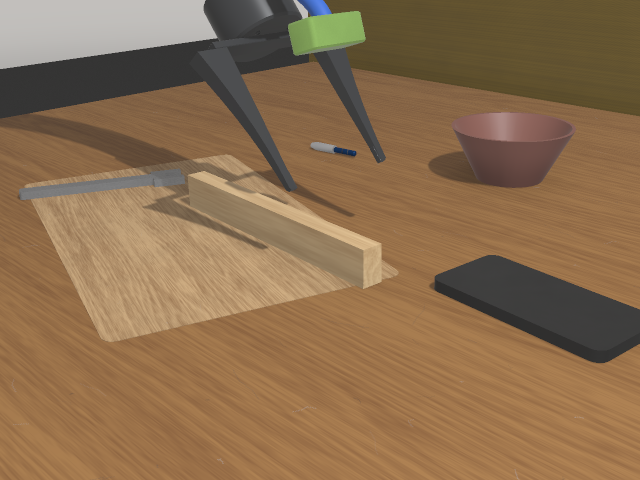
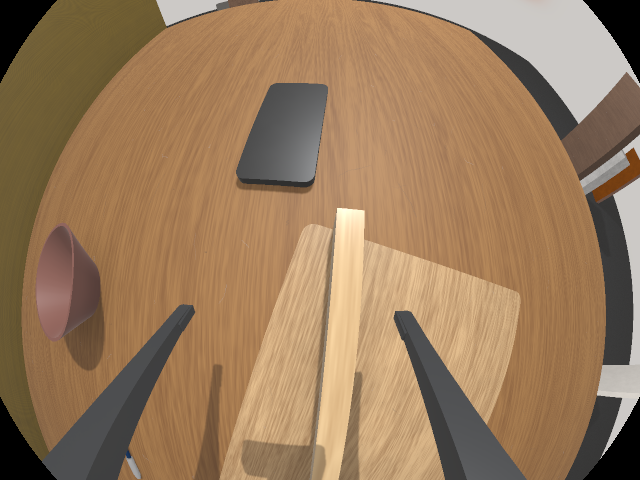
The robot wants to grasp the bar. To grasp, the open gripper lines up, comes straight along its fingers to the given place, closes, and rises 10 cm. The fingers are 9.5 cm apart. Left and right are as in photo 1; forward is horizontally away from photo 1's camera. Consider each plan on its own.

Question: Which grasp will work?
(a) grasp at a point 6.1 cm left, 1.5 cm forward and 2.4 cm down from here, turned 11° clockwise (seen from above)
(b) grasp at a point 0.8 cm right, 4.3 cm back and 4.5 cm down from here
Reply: (b)

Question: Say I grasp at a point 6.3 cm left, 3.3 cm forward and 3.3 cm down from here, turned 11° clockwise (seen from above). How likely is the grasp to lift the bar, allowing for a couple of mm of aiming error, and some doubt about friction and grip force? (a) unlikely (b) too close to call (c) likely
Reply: b

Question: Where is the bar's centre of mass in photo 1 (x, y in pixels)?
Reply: (273, 222)

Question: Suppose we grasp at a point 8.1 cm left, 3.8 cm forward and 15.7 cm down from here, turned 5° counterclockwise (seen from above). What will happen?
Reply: A finger hits the table on the way in.

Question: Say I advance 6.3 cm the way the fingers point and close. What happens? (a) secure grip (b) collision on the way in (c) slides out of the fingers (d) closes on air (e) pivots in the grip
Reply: a

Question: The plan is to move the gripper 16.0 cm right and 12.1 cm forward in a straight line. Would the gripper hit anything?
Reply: No

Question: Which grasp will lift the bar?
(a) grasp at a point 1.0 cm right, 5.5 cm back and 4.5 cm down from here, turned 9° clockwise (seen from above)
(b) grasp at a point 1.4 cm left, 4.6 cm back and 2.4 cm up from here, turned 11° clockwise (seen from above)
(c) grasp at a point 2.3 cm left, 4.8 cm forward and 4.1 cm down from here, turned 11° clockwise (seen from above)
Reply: (a)

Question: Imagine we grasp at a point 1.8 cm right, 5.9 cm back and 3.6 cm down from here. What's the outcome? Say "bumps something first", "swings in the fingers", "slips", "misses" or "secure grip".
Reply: secure grip

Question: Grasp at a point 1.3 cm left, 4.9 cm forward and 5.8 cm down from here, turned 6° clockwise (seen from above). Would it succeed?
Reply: No
